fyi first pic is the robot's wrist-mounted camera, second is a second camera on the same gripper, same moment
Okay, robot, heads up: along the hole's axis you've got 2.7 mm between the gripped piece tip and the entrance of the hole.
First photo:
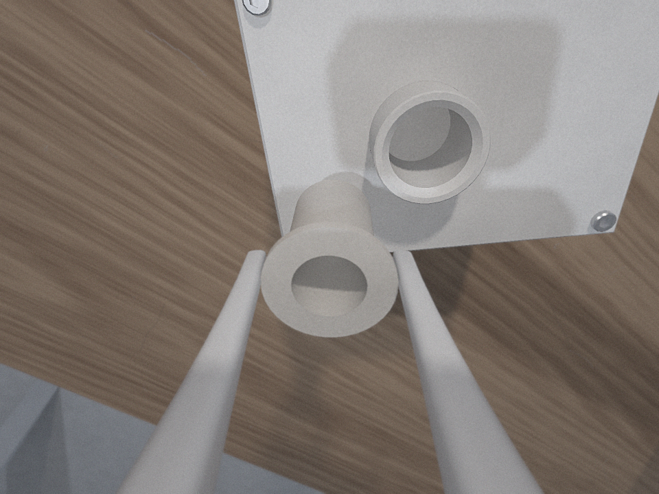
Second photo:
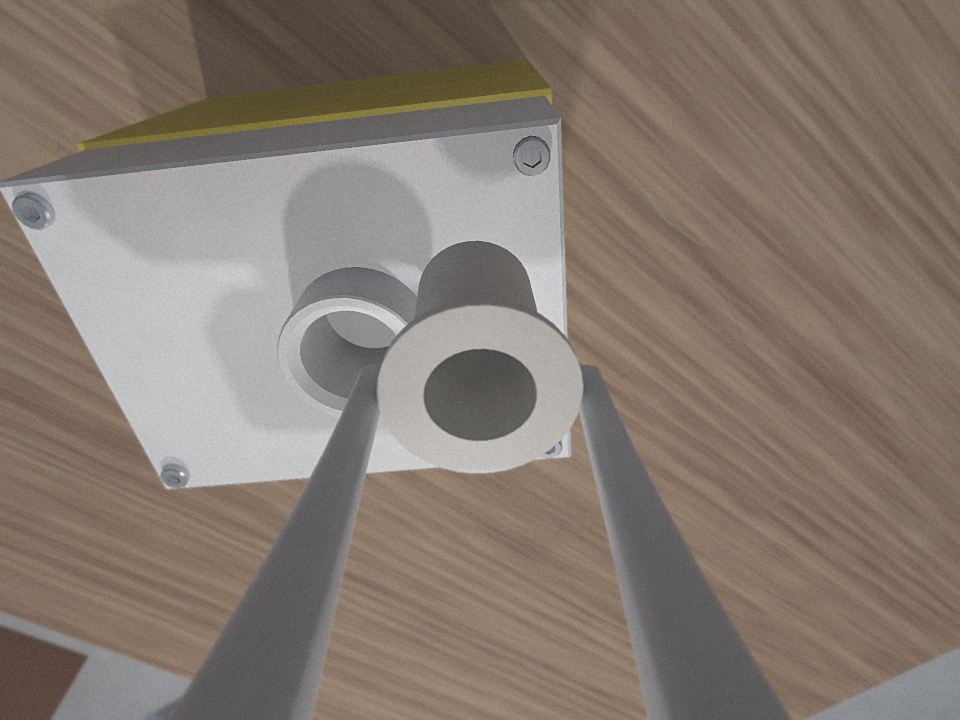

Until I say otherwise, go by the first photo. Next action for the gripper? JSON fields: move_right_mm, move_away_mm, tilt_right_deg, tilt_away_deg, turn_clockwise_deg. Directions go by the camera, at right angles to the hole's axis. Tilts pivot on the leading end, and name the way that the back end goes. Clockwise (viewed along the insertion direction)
{"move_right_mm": 27.7, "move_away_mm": -7.3, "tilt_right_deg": 2, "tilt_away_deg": 1, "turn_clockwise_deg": 0}
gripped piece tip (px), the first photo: (332, 215)
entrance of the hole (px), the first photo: (431, 152)
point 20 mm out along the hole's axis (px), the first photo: (454, 185)
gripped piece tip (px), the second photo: (474, 294)
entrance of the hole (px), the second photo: (350, 362)
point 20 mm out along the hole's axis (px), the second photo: (327, 428)
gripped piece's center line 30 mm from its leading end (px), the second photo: (480, 396)
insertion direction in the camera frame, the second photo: [0.00, -0.53, 0.85]
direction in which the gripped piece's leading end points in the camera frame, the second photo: [-0.03, -0.53, 0.84]
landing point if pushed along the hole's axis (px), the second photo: (474, 287)
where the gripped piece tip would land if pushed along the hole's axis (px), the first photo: (332, 210)
